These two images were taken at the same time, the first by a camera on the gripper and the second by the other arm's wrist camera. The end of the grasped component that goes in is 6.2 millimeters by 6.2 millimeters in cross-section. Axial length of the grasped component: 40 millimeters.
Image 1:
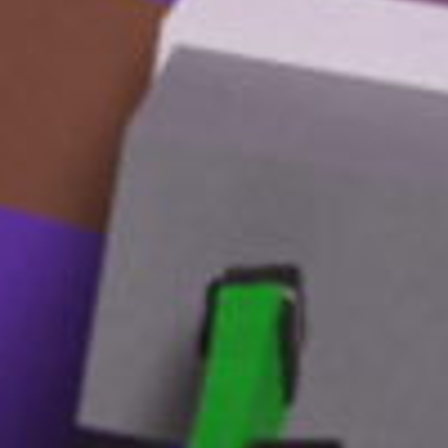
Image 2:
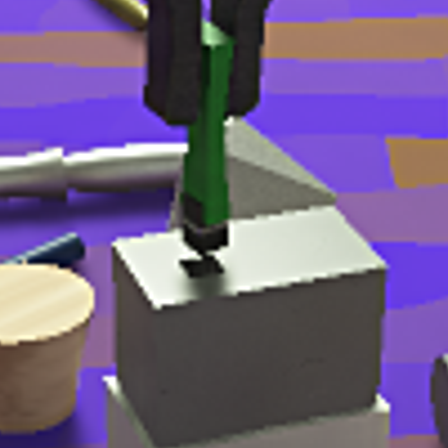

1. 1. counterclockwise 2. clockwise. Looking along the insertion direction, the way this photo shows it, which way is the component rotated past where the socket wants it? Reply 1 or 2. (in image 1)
1

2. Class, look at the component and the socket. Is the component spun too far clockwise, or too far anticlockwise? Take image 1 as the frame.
anticlockwise

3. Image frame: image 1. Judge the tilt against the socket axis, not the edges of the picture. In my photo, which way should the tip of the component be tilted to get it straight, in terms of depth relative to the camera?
Away from the camera

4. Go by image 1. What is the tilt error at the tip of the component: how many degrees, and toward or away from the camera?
4° toward the camera

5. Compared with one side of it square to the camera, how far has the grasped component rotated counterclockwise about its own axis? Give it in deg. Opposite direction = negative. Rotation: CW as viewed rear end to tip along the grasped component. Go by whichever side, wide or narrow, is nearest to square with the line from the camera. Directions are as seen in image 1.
18

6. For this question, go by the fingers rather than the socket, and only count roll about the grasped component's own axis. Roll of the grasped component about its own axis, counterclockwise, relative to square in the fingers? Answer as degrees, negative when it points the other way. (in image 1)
5

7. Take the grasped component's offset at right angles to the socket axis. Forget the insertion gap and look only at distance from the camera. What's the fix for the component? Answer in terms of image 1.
Move it away from the camera.

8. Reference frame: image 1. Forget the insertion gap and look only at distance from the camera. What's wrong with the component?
Too close to the camera.
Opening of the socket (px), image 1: (241, 325)
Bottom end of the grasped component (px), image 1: (265, 302)
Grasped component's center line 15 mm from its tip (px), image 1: (241, 404)
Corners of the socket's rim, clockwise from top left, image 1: (208, 278), (287, 293), (274, 373), (195, 358)
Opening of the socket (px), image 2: (201, 266)
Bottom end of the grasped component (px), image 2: (204, 244)
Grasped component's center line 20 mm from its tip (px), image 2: (205, 142)
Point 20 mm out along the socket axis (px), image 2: (202, 161)
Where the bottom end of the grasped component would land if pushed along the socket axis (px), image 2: (204, 256)
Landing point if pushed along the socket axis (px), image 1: (268, 289)
